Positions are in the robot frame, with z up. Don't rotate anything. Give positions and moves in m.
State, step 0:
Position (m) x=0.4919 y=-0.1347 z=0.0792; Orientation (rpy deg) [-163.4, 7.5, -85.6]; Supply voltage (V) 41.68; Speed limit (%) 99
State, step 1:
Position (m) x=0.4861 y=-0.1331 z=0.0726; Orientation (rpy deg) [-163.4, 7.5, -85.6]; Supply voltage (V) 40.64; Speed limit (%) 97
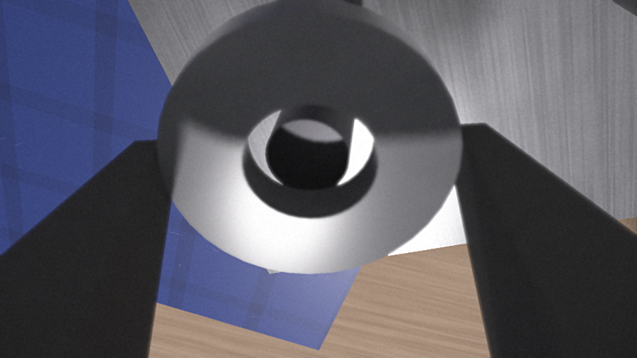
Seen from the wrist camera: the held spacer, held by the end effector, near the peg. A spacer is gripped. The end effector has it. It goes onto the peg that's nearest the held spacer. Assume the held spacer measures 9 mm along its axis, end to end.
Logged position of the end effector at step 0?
x=0.4919 y=-0.1347 z=0.0792

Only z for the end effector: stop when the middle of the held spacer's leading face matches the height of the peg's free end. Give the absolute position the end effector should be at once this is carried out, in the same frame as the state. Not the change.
x=0.4861 y=-0.1331 z=0.0693
